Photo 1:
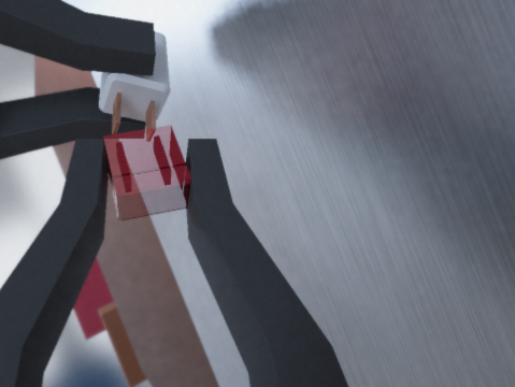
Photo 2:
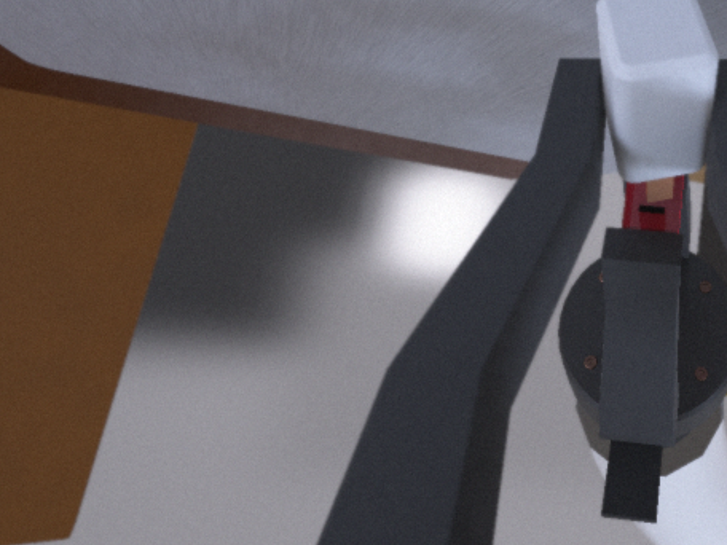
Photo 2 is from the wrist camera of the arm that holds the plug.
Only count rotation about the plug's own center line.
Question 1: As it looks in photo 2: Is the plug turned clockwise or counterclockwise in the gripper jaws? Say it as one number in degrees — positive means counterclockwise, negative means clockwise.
12
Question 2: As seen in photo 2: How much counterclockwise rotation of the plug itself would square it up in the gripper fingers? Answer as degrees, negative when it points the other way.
-12
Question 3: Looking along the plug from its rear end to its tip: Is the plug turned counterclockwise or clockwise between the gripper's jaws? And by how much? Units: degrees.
Counterclockwise, 12°
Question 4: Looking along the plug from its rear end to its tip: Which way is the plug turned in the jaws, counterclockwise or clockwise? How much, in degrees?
Counterclockwise, 12°
